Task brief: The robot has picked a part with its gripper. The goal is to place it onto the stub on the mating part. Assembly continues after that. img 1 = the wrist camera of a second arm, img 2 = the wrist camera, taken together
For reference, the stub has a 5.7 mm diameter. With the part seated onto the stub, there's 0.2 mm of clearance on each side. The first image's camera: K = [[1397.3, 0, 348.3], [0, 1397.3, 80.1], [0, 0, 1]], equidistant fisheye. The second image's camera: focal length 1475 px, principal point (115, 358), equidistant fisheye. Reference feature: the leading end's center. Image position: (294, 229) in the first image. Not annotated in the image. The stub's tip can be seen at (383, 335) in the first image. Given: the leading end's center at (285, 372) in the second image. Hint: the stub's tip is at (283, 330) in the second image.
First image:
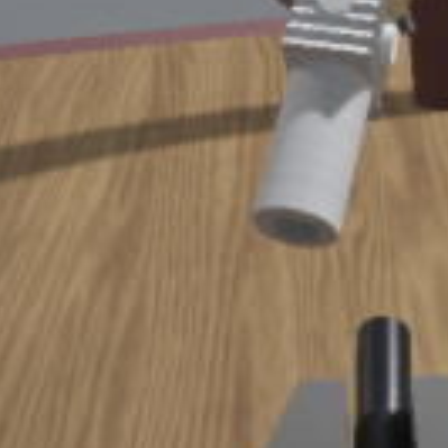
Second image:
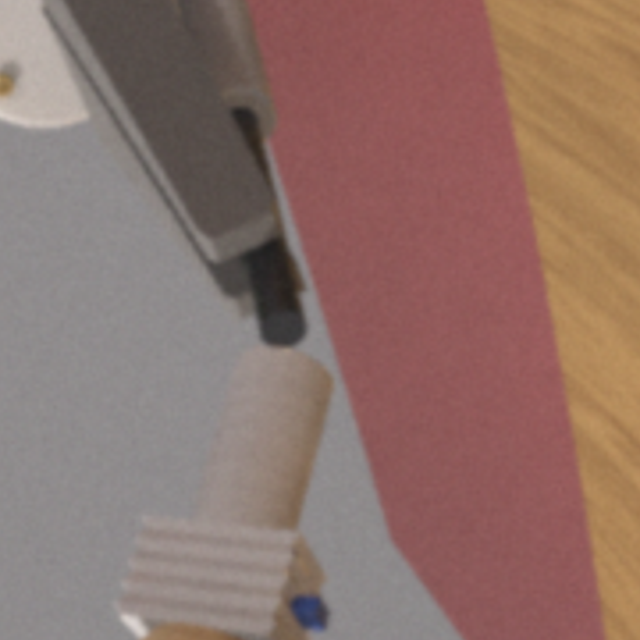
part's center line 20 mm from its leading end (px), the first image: (330, 83)
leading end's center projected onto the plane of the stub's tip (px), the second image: (263, 263)
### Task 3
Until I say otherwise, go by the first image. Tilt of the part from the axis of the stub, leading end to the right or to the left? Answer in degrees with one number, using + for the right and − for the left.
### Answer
-10
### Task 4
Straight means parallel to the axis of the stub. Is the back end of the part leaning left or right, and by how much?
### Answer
Right, 10°
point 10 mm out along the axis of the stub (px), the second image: (295, 388)
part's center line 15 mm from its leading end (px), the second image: (249, 501)
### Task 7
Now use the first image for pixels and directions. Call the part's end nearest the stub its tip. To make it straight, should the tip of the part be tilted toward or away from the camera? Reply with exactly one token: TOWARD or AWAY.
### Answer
TOWARD
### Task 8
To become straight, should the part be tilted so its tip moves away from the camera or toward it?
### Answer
It should be tilted so its tip moves toward the camera.
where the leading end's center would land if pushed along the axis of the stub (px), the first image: (285, 340)
